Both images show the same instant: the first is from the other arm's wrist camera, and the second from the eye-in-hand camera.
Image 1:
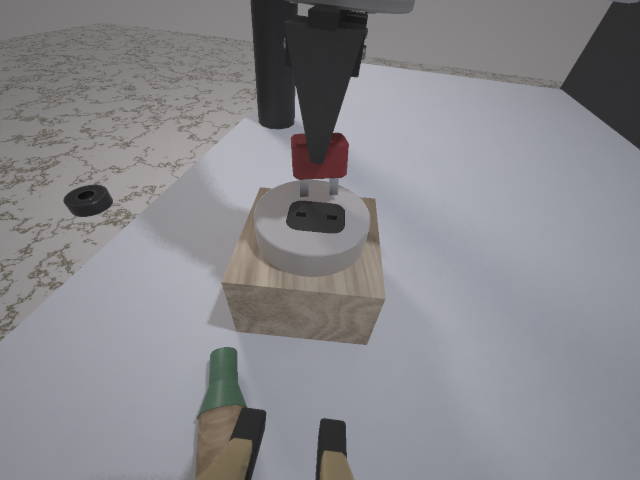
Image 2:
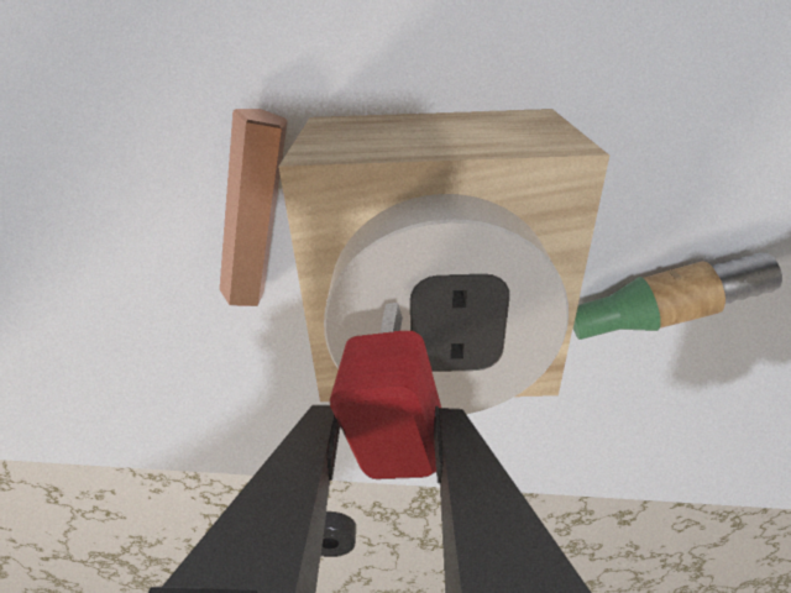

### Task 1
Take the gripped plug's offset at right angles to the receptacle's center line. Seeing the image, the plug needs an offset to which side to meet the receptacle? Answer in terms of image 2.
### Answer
The right

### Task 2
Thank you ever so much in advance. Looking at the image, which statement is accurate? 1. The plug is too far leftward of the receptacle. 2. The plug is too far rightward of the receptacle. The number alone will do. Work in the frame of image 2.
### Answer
1

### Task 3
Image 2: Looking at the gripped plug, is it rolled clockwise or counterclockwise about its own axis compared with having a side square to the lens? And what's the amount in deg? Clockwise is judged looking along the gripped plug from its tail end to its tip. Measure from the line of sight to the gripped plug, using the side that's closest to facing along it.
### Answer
counterclockwise, 20.0°

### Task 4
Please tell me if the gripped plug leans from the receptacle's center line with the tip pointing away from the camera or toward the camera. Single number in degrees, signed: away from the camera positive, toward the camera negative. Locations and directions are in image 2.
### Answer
-2.9

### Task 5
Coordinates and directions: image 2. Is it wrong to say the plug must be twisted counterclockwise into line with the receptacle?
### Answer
Yes

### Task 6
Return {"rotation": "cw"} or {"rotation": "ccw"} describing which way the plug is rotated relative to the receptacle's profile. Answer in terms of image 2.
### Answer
{"rotation": "ccw"}

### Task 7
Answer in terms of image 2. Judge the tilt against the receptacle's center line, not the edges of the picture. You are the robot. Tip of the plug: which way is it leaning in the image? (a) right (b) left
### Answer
a

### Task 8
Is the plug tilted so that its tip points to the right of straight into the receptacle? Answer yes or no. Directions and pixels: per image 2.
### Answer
yes

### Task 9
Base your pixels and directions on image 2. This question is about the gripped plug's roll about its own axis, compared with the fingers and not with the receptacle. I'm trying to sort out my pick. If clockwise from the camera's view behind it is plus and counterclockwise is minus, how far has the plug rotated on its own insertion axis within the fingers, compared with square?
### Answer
-15.2°

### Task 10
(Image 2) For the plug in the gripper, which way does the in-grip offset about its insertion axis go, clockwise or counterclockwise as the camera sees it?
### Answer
counterclockwise
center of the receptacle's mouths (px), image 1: (316, 216)
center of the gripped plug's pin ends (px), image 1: (318, 195)
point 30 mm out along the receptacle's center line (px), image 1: (318, 180)
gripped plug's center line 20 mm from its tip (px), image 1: (319, 170)
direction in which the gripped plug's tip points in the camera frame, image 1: [-0.02, 0.80, 0.60]
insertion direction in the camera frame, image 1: [-0.07, 0.72, 0.69]
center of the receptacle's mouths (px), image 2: (458, 326)
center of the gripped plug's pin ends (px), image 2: (402, 335)
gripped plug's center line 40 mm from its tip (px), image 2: (387, 432)
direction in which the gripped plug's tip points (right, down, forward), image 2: [0.11, -0.61, 0.78]
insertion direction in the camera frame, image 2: [-0.01, -0.57, 0.82]
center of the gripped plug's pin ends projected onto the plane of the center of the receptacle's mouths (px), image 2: (402, 328)
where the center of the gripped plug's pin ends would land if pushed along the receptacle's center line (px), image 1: (318, 199)
